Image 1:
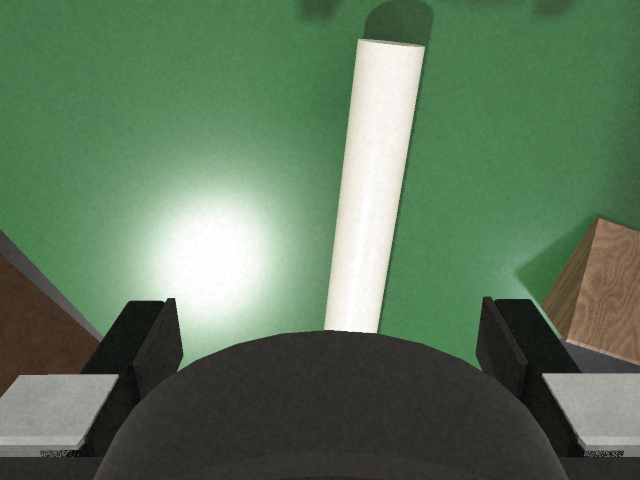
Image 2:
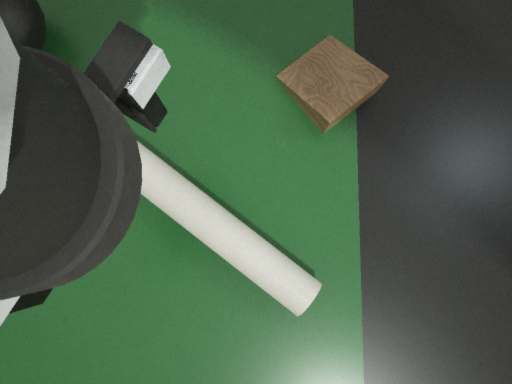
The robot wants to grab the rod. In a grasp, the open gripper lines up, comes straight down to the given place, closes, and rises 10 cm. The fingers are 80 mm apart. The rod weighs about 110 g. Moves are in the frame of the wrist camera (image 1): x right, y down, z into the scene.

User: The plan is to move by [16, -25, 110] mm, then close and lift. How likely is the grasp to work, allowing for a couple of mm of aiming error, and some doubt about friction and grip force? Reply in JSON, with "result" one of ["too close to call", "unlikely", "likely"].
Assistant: {"result": "unlikely"}
